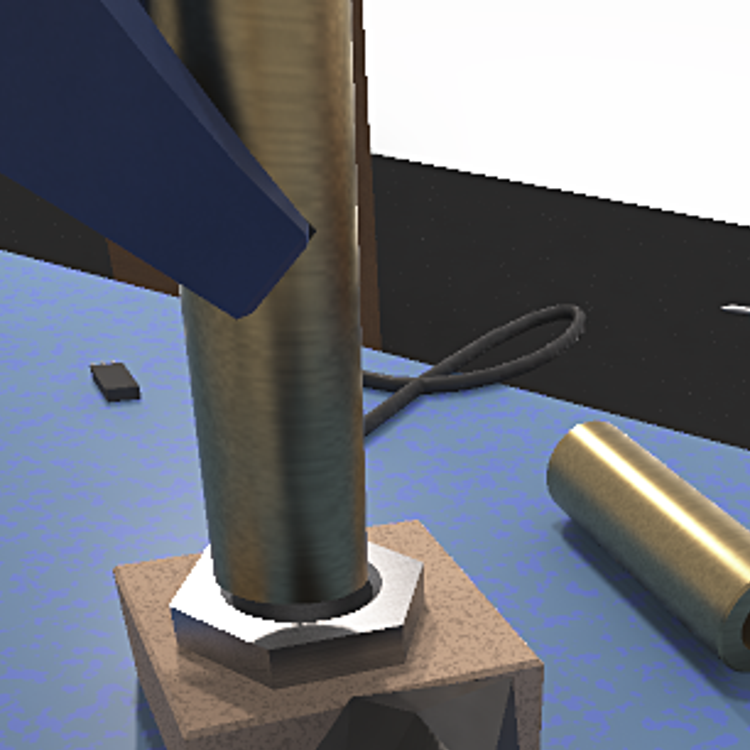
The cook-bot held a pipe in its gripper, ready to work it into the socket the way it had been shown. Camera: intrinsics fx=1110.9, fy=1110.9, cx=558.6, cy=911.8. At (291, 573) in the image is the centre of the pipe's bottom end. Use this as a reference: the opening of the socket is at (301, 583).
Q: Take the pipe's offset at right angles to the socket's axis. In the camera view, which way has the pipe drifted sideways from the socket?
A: To the left

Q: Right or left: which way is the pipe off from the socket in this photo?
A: It's off to the left.

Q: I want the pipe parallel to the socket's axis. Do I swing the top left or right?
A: left

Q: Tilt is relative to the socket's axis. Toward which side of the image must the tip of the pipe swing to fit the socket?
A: Right

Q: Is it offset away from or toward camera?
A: Toward

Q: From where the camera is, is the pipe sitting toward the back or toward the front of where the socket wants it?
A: front

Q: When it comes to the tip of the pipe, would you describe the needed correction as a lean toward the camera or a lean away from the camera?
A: Away

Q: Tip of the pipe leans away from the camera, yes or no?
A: No

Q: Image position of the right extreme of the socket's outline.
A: (372, 579)

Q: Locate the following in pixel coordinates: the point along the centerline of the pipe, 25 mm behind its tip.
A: (281, 432)

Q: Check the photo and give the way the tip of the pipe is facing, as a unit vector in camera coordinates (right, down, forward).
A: [-0.08, 0.78, 0.62]

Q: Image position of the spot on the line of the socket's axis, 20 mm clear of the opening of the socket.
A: (290, 485)

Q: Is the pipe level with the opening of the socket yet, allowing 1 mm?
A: no

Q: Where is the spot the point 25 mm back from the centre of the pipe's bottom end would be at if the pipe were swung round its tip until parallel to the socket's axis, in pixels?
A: (275, 436)

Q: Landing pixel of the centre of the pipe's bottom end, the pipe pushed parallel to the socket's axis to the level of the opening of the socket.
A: (297, 623)
